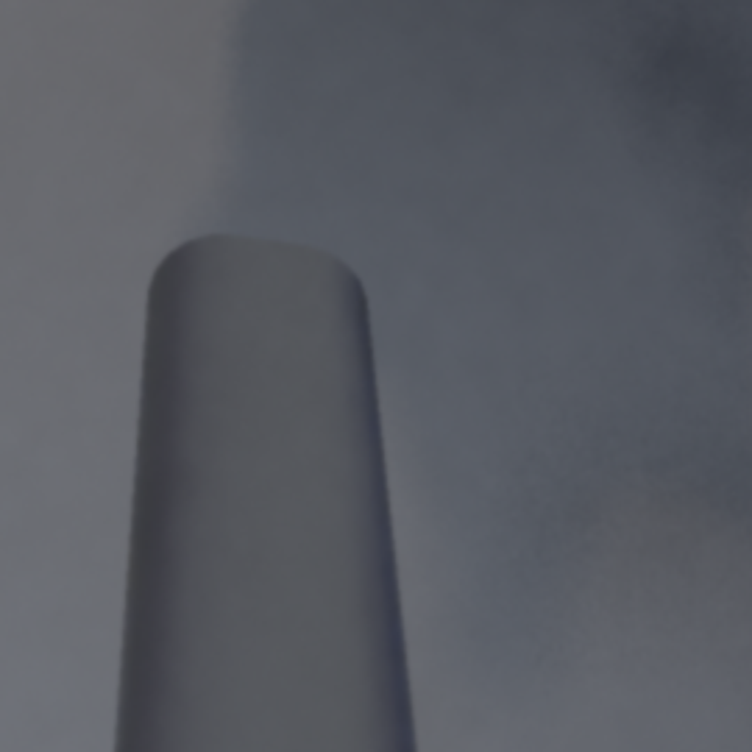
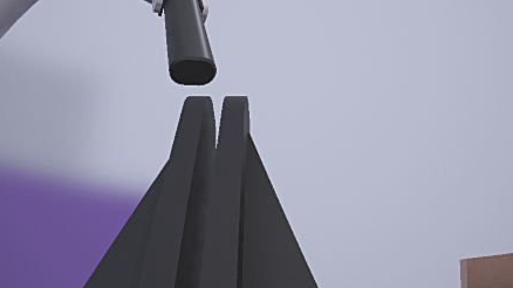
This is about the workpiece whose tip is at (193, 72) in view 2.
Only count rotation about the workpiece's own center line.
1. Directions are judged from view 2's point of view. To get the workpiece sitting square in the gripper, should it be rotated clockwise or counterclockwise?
clockwise
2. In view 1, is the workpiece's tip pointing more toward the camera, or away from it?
away
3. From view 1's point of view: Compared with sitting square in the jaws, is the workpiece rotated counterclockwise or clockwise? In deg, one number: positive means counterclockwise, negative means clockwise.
-11
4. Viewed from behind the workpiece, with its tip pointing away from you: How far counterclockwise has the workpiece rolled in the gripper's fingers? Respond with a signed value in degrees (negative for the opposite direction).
-11
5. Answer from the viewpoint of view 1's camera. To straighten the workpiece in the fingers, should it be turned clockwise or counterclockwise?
counterclockwise
